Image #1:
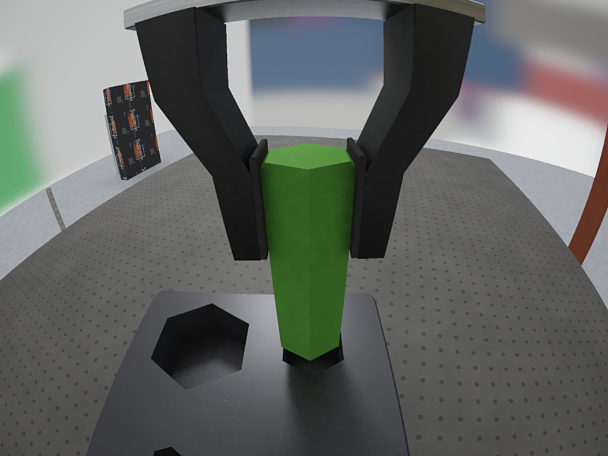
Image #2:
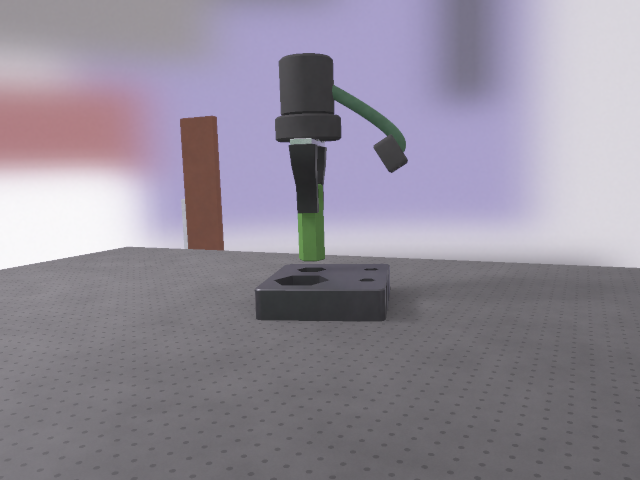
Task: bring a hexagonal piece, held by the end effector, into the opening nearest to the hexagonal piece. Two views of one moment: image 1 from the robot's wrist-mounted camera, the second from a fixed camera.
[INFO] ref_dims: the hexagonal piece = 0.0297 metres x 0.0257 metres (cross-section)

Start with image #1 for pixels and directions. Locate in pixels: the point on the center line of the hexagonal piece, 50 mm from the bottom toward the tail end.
(308, 249)
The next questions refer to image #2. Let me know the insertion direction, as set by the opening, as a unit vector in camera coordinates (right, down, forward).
[0.03, 0.99, 0.13]
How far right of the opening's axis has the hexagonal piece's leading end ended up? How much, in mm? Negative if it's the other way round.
1
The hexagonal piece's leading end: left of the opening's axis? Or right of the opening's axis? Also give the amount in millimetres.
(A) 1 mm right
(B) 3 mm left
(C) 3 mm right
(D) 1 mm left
A
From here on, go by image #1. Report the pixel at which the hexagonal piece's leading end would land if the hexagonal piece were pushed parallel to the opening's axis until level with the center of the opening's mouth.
(309, 348)
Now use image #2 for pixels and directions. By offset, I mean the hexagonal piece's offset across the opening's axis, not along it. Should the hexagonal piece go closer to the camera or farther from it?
Farther
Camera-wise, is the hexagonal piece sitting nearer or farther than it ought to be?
nearer
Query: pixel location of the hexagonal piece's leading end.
(312, 259)
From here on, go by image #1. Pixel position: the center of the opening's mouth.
(312, 346)
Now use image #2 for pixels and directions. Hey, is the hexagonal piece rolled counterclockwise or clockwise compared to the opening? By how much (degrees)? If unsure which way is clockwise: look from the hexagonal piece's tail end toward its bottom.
0 deg
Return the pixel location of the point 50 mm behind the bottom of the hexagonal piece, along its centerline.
(310, 215)
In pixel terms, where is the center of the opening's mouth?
(311, 269)
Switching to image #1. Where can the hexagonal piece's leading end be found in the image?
(309, 335)
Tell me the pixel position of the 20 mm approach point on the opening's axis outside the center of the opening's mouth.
(313, 322)
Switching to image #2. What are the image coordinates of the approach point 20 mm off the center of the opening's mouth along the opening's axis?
(311, 252)
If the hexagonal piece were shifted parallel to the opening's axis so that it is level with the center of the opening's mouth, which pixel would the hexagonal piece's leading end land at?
(312, 269)
